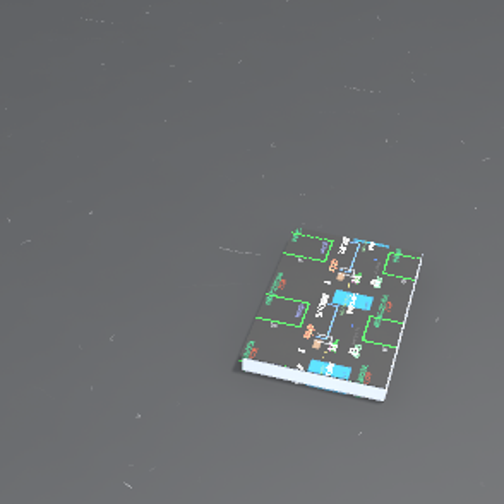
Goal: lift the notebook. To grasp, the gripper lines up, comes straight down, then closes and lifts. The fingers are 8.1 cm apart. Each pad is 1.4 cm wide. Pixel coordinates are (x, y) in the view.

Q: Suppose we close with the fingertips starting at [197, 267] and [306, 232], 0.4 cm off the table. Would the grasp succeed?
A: No.
